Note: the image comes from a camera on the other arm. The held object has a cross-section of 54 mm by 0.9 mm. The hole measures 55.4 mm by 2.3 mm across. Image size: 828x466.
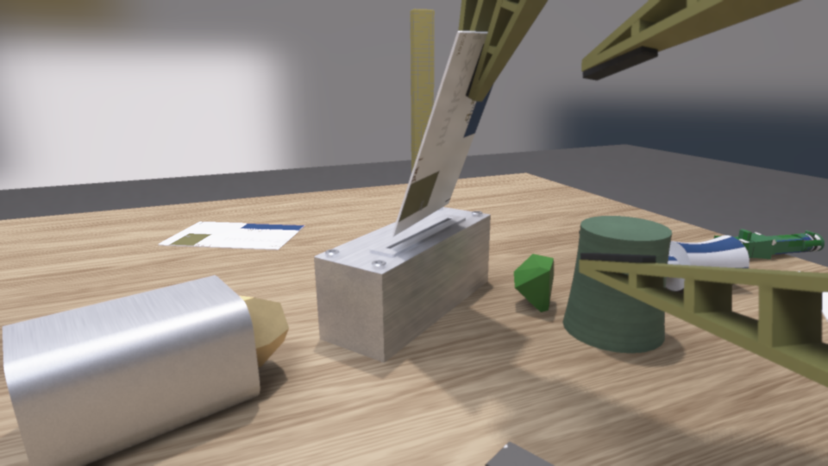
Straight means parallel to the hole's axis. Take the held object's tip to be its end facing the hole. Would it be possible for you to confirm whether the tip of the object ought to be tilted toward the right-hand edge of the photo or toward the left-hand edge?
It ought to be tilted toward the right-hand edge.
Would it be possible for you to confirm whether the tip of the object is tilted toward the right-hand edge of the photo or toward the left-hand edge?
It is tilted toward the left-hand edge.
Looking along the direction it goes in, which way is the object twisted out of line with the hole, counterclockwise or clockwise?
It's twisted 4° counterclockwise out of line.
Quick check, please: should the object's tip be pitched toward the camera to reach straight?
Yes
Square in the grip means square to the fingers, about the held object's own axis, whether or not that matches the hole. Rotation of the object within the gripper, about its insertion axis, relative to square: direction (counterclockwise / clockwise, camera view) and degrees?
counterclockwise, 16°
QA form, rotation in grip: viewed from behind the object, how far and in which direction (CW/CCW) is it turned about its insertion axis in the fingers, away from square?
16° CCW
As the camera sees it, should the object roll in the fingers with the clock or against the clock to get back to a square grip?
with the clock
